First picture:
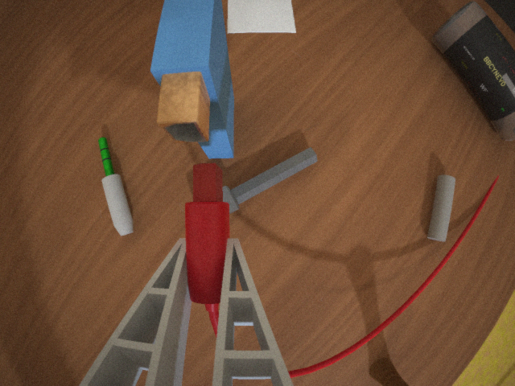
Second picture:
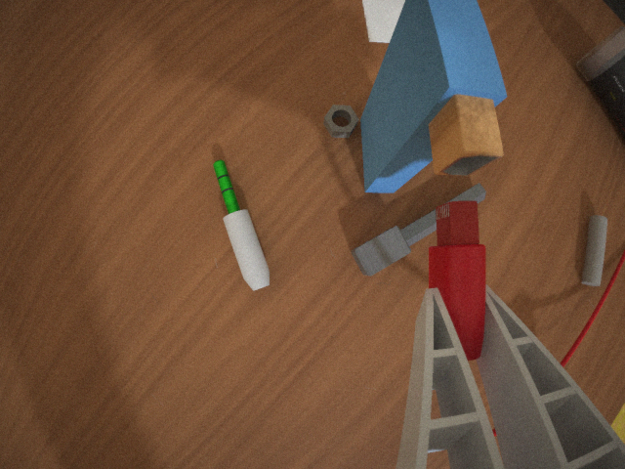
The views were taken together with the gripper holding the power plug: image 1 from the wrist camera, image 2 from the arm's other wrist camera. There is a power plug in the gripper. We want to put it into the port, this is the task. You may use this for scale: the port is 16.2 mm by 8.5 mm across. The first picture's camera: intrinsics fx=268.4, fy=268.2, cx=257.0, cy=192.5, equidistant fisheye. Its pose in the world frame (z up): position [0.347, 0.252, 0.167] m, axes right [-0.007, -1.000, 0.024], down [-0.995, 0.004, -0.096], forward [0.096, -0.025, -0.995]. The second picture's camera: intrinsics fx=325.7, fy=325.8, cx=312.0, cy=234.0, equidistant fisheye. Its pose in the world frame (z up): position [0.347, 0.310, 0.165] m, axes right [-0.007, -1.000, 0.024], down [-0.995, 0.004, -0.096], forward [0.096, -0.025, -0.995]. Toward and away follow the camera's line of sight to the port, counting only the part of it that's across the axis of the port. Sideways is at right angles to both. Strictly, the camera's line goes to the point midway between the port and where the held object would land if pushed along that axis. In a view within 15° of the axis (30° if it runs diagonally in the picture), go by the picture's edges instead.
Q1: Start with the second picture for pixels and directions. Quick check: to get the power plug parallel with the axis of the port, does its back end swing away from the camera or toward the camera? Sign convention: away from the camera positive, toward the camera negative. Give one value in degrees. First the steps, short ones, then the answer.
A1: If it were straight, the power plug would be seen about 80° from end-on
It's seen about 82° from end-on
Its back end leans 82 - 80 = 2° away from the camera, so its tip points toward the camera
Answer: -2
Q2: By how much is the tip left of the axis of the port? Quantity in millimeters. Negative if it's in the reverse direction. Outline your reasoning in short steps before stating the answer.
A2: Tip at (453, 204), port at (466, 165)
Gap along the axis ≈ 6.4 mm
Pushed straight in, it lands at (451, 183)
Its miss has a component of 16.8 px left
Scale that way ≈ 3.54 px/mm
Offset = 16.8 / 3.54 = 4.7 mm
Answer: +4.7
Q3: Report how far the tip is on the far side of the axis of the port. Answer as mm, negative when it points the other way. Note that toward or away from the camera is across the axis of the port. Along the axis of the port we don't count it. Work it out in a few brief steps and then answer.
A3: The second picture: tip at (453, 204), port at (466, 165)
The first picture: tip at (208, 166), port at (184, 133)
Let g be the gap along the axis, d the offset away from the second picture's camera, and s the offset to the right in the second picture
s ≈ -4.7 mm
In the second picture it looks 10.9 mm out along the axis: 0.96 g + 0.28 d + 0.01 s = 10.9
In the first picture it looks 8.4 mm across the axis (right is positive): 0.68 d + 0.74 s = 8.4
Solving: g = 6.3 mm, d = 17.5 mm
Answer: +17.5
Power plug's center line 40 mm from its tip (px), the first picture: (210, 283)
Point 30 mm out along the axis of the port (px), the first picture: (183, 240)
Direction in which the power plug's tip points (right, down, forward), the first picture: [-0.02, -1.00, 0.06]
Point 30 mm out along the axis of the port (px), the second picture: (474, 289)
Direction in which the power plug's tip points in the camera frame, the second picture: [-0.02, -1.00, 0.06]
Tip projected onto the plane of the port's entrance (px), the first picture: (208, 148)
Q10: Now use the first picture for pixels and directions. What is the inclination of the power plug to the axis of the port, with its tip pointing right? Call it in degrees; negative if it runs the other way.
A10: -1
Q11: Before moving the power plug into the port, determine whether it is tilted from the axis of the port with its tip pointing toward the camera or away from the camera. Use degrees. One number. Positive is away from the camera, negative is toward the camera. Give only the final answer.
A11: -2
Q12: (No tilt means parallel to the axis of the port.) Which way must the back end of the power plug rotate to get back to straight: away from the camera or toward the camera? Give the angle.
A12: Toward the camera, 2°
